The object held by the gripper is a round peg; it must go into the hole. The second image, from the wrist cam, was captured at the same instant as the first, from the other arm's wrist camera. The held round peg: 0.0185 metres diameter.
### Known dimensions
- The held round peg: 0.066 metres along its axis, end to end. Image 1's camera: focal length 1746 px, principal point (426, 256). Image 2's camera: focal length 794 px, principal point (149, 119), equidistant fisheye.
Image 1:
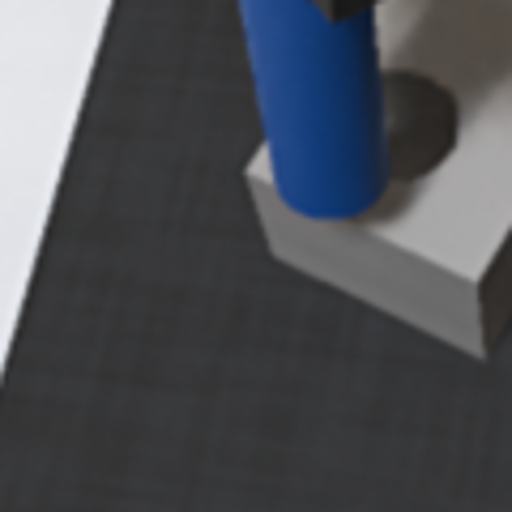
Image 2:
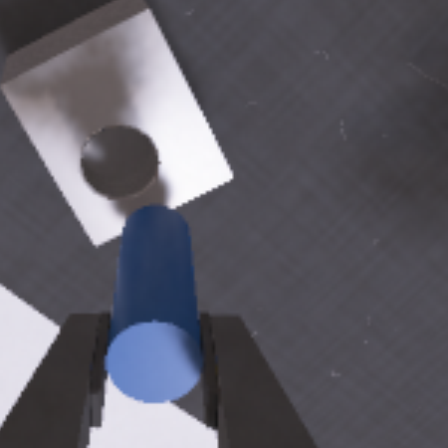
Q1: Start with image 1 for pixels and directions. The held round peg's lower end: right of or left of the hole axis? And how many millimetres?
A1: 11.8 mm left

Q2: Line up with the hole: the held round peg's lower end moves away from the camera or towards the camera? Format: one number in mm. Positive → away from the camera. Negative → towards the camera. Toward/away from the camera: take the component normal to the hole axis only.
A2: 14.4

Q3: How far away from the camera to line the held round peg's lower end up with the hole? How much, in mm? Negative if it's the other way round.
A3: 14.4

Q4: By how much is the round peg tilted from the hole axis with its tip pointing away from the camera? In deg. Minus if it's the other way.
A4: -9

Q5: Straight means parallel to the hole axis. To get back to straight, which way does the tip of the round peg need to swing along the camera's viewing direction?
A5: Away from the camera

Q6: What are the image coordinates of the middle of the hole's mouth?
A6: (396, 124)

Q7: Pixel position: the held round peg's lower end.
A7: (332, 173)

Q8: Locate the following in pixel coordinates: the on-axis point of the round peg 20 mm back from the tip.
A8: (320, 89)

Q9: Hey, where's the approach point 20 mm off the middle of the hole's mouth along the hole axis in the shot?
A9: (385, 59)

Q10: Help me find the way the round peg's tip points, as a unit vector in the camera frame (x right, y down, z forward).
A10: [0.05, 0.58, 0.81]

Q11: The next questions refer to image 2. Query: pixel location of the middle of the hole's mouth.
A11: (119, 163)

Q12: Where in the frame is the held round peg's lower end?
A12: (155, 237)

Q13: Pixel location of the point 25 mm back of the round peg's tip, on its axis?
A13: (155, 275)

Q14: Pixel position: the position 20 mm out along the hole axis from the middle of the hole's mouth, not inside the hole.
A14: (125, 193)

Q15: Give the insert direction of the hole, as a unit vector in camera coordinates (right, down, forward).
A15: [-0.11, -0.33, 0.94]

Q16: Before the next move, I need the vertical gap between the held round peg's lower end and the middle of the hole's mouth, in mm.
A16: 12.8

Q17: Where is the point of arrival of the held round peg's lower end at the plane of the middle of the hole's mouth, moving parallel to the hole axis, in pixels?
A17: (150, 216)

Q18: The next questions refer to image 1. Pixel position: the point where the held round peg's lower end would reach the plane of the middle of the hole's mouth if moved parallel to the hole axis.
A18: (341, 211)
